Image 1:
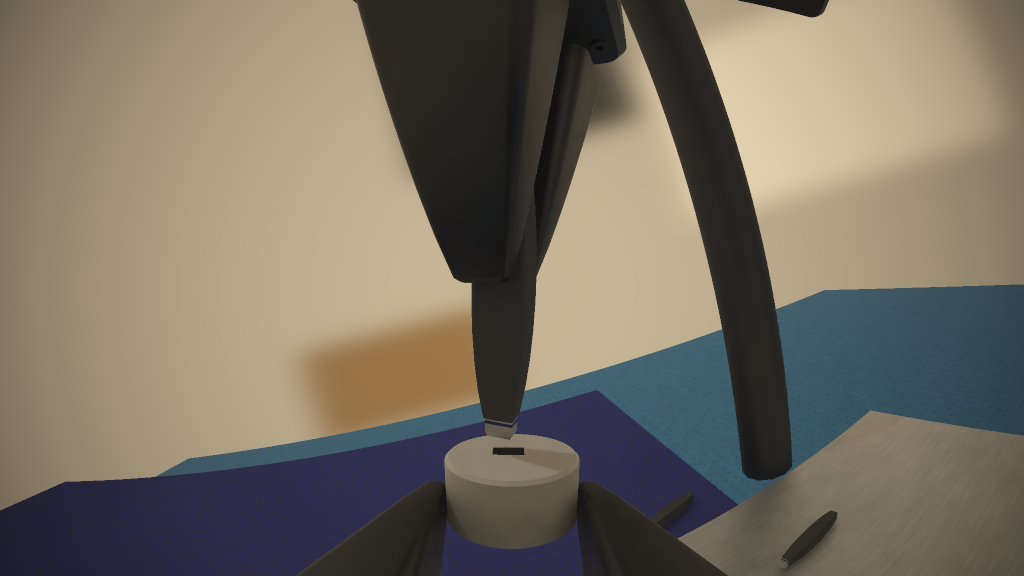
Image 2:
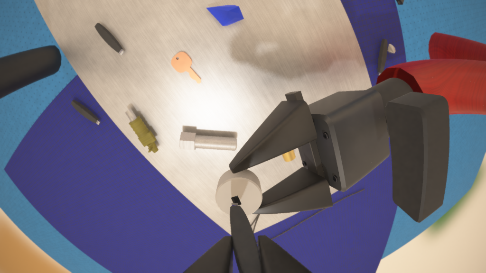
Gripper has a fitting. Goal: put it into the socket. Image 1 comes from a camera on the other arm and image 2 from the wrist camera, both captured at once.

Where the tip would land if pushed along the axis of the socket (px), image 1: [501, 448]
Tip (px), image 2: [234, 206]
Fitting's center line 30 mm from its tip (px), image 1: [503, 309]
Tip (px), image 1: [501, 434]
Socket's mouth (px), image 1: [508, 451]
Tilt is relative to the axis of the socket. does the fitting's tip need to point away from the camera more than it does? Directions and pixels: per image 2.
no
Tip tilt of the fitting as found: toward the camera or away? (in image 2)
As found, the tip is tilted 5.4° away from the camera.
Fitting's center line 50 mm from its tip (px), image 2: [248, 260]
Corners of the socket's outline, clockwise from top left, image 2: [230, 197], [237, 195], [241, 204], [234, 206]
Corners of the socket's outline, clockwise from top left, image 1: [493, 447], [523, 447], [524, 454], [492, 454]
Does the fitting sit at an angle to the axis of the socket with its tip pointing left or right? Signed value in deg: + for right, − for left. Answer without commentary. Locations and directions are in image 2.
-8.0
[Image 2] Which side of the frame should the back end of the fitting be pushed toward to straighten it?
Left
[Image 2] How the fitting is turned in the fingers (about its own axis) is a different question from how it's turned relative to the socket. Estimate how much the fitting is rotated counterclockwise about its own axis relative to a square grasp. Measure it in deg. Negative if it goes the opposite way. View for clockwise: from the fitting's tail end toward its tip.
1.2
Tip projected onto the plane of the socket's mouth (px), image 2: [234, 203]
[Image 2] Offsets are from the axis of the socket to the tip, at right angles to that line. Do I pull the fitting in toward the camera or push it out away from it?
Pull it in toward the camera, 2.3 mm.
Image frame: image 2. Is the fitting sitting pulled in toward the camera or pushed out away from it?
Pushed out away from the camera, 2.3 mm.
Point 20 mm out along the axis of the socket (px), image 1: [508, 367]
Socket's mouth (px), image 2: [236, 201]
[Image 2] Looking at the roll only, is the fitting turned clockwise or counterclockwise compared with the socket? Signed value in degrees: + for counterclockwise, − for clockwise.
-18.9
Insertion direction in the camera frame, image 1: [0.00, 1.00, -0.01]
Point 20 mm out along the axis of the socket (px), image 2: [235, 219]
